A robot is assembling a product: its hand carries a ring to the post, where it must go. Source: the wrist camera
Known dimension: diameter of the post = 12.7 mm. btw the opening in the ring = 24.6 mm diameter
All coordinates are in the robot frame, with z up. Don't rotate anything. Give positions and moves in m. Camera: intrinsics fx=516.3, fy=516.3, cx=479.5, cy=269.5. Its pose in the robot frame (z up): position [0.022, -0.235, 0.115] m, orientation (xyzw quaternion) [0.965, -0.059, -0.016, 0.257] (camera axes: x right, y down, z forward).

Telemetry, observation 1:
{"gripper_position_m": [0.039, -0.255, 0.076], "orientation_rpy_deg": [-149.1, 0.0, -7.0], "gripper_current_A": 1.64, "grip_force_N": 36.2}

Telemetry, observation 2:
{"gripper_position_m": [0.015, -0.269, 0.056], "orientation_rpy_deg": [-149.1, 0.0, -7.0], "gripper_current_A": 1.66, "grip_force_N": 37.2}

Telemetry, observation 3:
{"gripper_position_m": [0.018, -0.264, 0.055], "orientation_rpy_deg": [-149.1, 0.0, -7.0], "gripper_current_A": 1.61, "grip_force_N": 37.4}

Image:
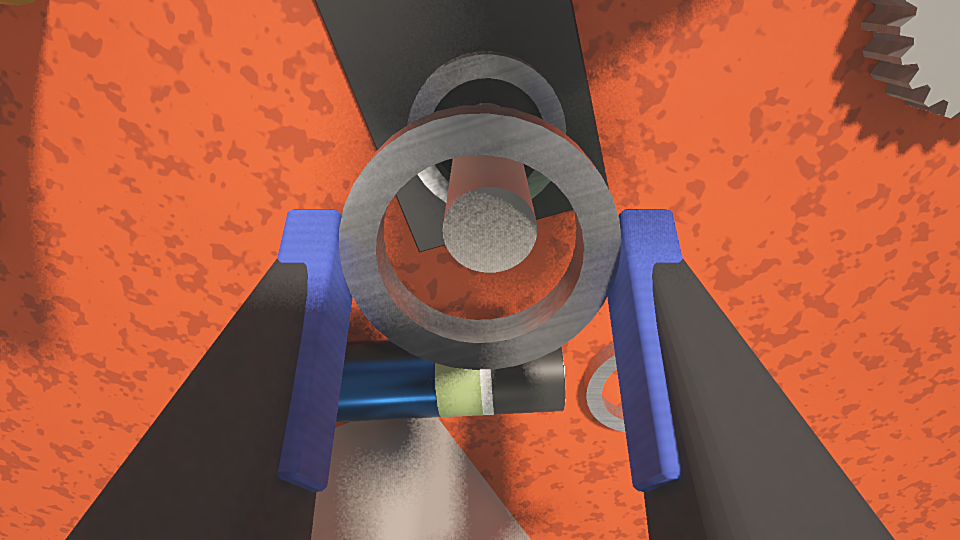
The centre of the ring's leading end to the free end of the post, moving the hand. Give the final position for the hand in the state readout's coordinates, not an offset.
[0.019, -0.265, 0.052]

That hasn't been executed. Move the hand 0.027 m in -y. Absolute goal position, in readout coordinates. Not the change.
[0.018, -0.291, 0.055]
